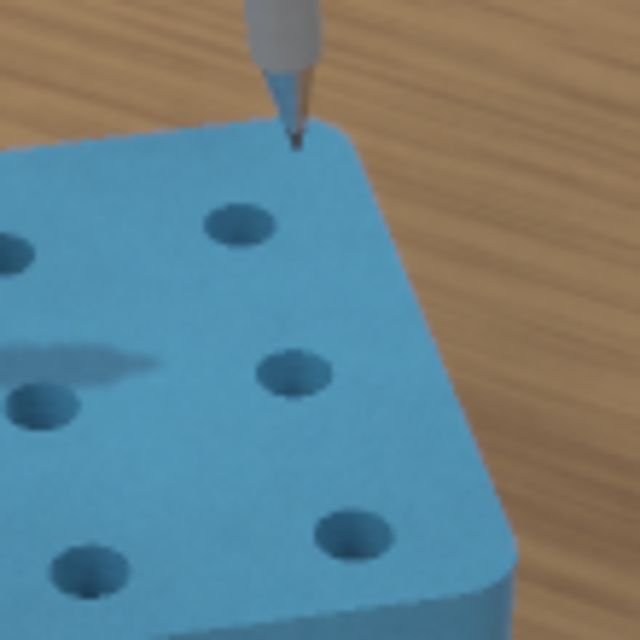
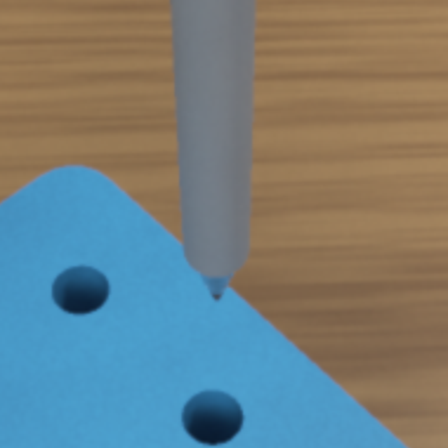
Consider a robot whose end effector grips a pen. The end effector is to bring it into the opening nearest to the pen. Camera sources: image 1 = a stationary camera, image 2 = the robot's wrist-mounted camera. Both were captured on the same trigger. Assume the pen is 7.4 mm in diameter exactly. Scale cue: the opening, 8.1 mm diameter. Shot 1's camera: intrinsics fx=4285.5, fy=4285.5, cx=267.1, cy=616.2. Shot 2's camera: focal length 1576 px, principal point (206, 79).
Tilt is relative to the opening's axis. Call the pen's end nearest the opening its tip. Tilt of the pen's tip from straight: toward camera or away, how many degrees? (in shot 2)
Away, 8°
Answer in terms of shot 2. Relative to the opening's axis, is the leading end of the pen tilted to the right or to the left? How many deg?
1 deg right
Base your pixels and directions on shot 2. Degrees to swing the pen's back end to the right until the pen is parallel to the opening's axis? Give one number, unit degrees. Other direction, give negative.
1
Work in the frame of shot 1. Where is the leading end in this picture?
(297, 150)
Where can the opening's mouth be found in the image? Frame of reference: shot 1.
(294, 373)
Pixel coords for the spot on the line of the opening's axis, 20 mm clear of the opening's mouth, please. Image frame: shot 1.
(296, 218)
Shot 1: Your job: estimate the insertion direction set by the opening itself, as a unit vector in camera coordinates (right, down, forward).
[-0.01, 0.75, 0.66]
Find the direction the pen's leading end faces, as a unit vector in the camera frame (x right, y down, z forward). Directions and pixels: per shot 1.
[0.08, 0.68, 0.73]
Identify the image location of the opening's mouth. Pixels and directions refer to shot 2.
(212, 417)
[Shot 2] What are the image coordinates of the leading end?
(216, 298)
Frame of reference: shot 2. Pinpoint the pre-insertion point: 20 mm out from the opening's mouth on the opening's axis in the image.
(216, 336)
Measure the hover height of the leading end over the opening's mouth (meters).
0.0283
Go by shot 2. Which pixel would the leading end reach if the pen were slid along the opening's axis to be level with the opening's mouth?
(212, 417)
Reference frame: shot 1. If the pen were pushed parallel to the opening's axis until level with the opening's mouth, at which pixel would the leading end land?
(293, 373)
